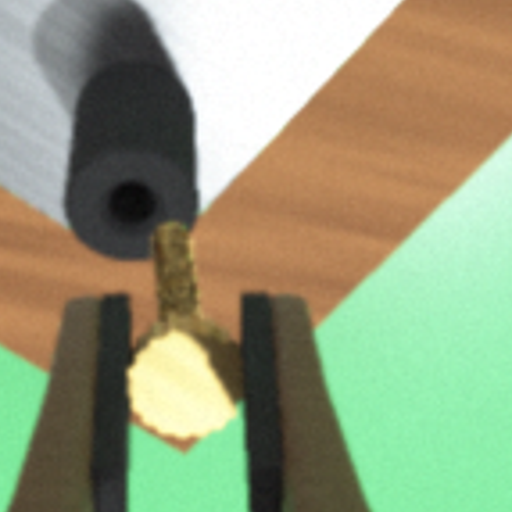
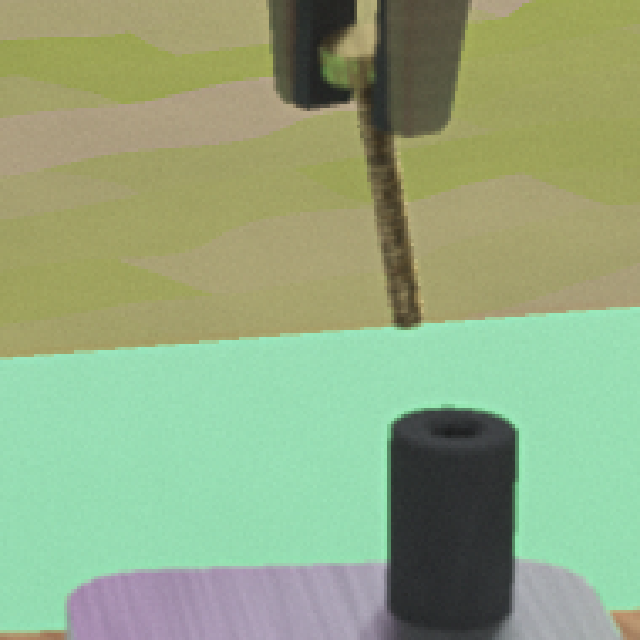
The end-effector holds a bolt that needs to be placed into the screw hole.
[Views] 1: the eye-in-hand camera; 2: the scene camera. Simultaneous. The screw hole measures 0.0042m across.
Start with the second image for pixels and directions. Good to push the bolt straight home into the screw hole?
Not yet. Swing the bolt's back end 9 degrees to the right and 8 degrees further from the camera, pivoting on its tip. Move the bolt 4.1 mm to the right. Then slide it straight in.
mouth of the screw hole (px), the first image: [131, 207]
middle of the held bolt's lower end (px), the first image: [171, 239]
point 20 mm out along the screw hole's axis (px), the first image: [126, 350]
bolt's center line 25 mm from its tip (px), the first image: [187, 383]
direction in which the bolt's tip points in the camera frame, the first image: [-0.08, -0.39, 0.92]
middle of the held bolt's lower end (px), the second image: [408, 323]
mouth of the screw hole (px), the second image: [454, 426]
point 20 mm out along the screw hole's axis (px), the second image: [459, 200]
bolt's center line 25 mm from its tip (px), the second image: [363, 42]
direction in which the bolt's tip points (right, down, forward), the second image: [0.10, 0.77, 0.63]
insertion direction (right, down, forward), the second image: [-0.05, 0.85, 0.52]
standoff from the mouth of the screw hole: 9.1 mm
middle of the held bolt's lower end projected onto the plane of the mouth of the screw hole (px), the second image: [406, 424]
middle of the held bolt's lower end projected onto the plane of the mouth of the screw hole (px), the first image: [170, 180]
